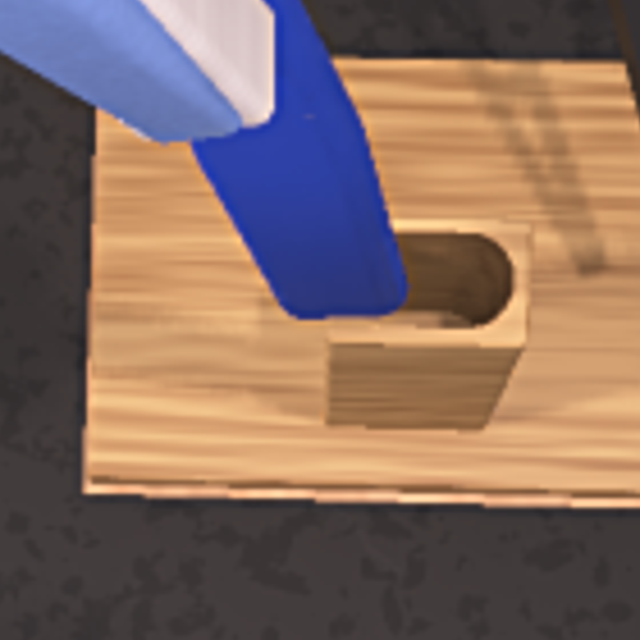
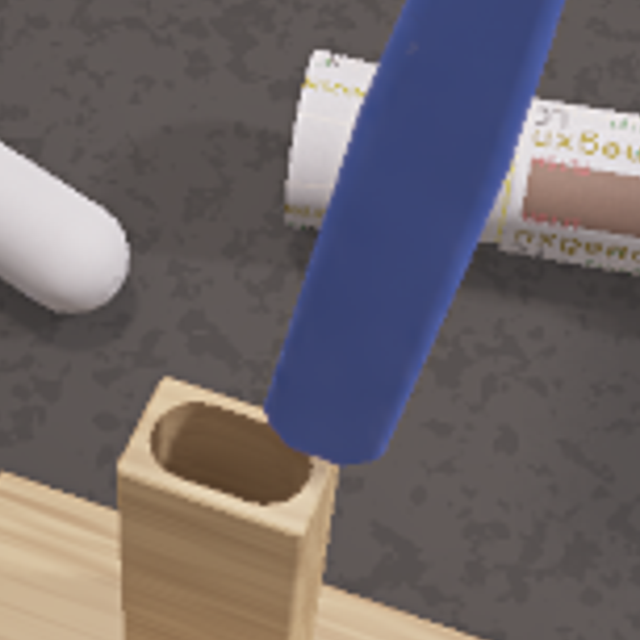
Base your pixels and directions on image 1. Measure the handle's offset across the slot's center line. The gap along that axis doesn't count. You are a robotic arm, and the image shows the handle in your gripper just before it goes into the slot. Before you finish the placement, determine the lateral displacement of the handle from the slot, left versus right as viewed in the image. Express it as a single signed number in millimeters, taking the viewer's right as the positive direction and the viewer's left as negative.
-8.8 mm

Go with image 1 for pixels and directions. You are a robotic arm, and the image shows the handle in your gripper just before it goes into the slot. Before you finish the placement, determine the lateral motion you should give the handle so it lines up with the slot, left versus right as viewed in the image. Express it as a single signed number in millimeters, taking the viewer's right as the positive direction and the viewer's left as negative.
+8.8 mm

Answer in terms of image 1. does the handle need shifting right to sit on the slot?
yes

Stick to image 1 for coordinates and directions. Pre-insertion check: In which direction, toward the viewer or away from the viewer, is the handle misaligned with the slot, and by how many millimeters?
Toward the viewer, 4.3 mm

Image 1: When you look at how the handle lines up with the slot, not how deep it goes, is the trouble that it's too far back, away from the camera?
No

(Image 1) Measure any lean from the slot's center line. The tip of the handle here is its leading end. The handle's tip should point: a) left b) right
a

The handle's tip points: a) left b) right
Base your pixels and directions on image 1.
b

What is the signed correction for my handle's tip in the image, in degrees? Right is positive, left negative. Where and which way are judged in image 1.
-7°
